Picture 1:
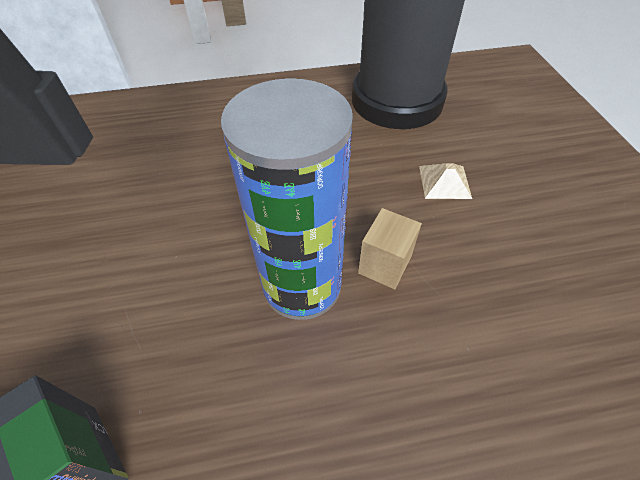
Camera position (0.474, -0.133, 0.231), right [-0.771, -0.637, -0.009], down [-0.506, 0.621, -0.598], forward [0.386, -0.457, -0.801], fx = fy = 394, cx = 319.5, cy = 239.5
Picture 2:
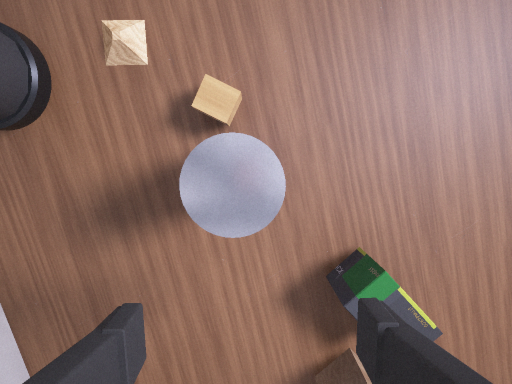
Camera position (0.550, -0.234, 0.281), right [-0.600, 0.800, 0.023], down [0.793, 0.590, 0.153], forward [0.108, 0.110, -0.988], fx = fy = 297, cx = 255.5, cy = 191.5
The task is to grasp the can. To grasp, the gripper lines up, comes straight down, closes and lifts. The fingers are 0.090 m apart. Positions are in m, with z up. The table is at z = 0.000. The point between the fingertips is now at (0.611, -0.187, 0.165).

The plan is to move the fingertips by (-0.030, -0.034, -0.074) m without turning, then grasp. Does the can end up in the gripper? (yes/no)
yes

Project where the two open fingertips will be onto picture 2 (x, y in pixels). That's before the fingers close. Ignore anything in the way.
(167, 197) and (306, 195)

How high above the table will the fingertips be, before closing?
0.091 m

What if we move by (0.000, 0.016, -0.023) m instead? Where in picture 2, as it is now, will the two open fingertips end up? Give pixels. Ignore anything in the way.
(187, 320) and (364, 315)

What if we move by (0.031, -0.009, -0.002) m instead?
(89, 371) and (294, 365)

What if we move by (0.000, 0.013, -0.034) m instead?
(186, 305) and (352, 301)

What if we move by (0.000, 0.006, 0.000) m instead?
(157, 339) and (367, 333)

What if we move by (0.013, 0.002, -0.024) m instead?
(151, 322) and (327, 318)

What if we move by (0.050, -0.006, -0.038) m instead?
(109, 348) and (268, 344)

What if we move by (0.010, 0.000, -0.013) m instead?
(142, 330) and (333, 325)
